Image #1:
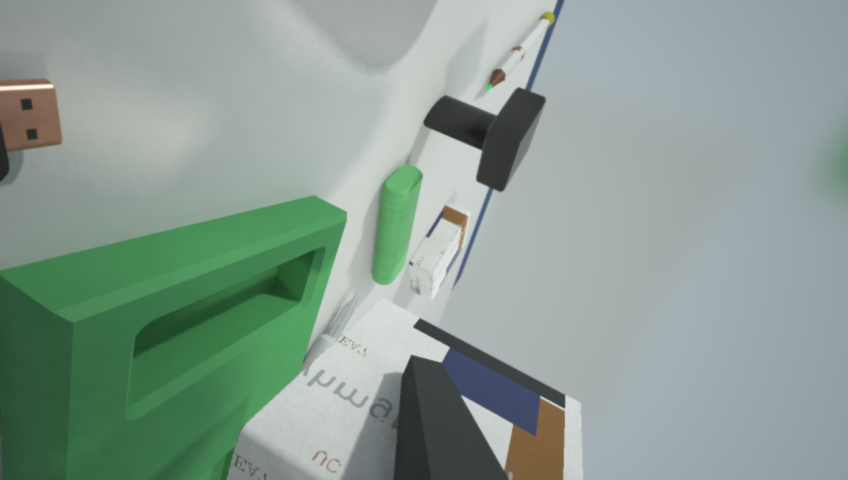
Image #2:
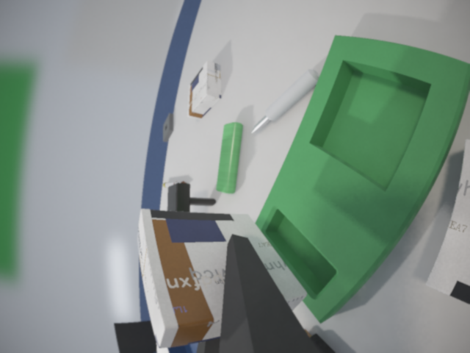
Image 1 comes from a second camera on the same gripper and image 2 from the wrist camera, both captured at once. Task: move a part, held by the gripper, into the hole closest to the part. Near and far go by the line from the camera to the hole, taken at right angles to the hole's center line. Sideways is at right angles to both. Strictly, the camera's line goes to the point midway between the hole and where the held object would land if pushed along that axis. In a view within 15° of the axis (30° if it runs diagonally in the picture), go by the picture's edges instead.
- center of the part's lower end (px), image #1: (319, 378)
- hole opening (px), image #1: (247, 315)
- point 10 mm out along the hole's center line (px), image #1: (282, 337)
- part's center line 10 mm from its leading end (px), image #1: (360, 402)
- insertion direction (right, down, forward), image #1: [-0.87, -0.44, 0.23]
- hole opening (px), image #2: (294, 250)
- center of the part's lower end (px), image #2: (265, 262)
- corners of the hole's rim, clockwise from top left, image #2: (274, 207), (335, 272), (314, 297), (262, 232)
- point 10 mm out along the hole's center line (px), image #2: (280, 252)
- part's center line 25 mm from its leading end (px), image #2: (215, 268)
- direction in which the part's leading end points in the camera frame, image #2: [0.85, 0.11, 0.52]
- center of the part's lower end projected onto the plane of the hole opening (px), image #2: (298, 255)
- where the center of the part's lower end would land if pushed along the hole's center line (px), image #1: (233, 323)
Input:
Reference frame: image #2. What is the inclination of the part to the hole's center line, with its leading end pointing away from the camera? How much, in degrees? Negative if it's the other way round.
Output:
-1
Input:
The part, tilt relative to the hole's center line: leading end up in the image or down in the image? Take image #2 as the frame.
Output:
down
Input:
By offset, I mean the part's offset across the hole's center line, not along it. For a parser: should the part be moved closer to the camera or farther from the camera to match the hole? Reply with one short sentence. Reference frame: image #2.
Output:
It should be moved farther from the camera.
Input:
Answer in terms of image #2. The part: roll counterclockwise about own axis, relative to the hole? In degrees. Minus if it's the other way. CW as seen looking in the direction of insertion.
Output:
0
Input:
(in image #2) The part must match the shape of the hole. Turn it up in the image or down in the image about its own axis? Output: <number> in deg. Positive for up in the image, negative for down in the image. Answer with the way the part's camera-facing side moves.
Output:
0
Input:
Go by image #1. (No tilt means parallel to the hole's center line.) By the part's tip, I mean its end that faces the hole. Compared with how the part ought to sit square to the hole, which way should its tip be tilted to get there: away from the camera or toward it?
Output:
Away from the camera
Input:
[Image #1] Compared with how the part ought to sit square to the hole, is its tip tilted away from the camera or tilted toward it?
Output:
Toward it
